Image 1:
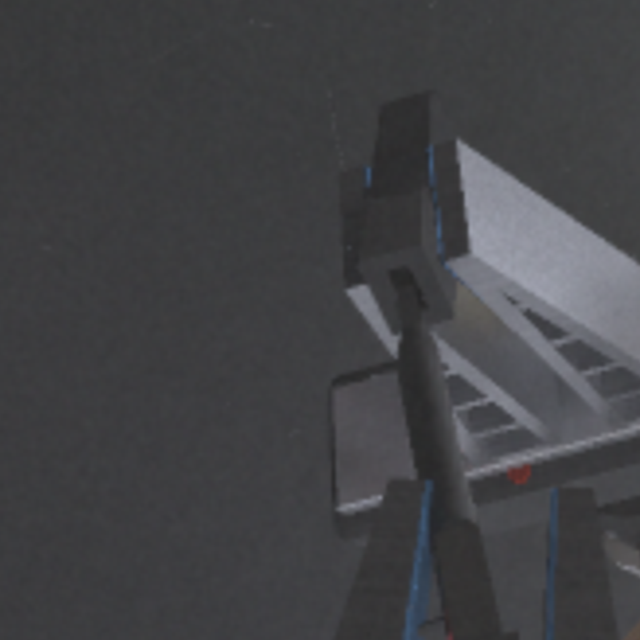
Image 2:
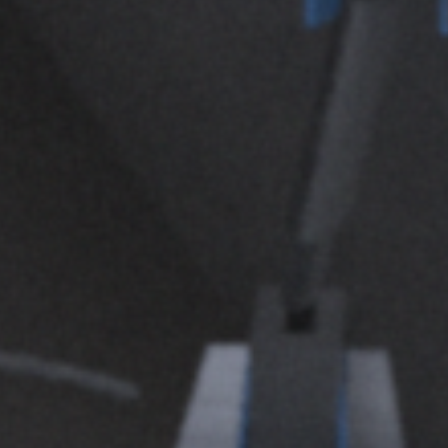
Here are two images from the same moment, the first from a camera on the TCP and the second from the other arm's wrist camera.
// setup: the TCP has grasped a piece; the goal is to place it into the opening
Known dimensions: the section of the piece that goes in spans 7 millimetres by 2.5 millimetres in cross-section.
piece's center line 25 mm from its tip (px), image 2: [357, 59]
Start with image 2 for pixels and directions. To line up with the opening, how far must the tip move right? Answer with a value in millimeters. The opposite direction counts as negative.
-0.1
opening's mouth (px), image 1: [406, 291]
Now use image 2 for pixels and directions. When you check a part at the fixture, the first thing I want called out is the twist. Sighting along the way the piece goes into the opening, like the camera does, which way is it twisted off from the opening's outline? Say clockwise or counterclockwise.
clockwise
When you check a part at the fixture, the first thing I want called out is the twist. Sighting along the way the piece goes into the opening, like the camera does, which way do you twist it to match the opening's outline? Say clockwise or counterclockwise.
counterclockwise
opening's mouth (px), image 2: [298, 315]
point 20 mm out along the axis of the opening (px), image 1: [393, 425]
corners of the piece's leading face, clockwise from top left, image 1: [394, 287], [413, 283], [417, 320], [398, 325]
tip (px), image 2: [300, 293]
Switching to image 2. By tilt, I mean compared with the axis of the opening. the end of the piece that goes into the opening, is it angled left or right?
left
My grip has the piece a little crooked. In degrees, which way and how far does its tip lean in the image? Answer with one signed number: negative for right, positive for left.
11°
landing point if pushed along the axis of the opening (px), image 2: [299, 316]
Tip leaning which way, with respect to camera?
Away from the camera.
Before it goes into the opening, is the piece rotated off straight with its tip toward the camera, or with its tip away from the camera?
It's rotated with its tip away from the camera.
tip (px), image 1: [406, 304]
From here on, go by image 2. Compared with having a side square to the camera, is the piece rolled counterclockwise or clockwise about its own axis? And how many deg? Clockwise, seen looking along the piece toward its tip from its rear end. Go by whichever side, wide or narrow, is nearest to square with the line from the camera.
Hard to tell from this view: probably between 18° clockwise and 10° counterclockwise. A closer look or another angle would help.
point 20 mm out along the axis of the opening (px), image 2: [306, 113]
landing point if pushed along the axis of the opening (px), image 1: [407, 291]
